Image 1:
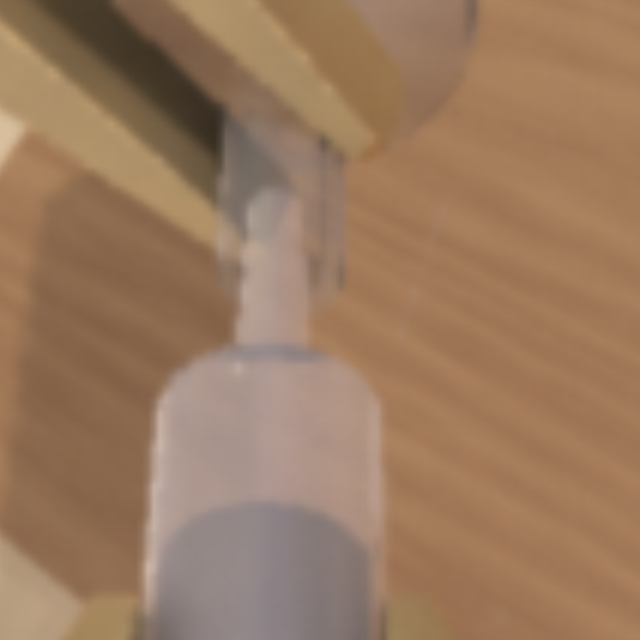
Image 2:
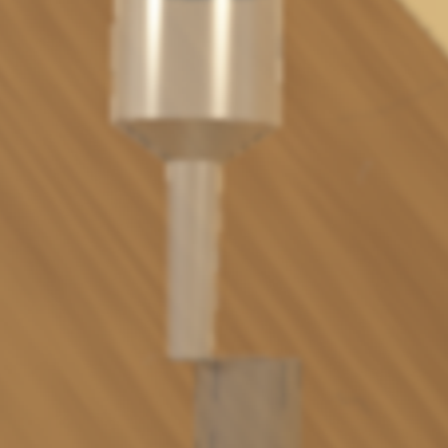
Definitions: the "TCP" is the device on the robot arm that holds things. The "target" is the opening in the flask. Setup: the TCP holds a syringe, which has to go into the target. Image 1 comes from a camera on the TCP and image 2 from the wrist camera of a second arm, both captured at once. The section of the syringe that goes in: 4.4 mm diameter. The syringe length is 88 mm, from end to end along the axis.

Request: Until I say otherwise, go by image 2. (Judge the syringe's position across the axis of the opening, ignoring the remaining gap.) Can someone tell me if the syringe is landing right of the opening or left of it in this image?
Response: It's landing left of it.
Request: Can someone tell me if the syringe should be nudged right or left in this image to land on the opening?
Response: It should be nudged right.
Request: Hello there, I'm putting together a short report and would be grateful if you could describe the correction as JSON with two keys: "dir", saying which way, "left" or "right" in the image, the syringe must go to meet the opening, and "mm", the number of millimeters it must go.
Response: {"dir": "right", "mm": 4.7}
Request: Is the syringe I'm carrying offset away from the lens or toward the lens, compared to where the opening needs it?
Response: It's offset toward the lens.
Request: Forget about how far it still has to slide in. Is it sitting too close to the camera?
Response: Yes
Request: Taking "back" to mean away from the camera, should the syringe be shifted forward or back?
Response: back
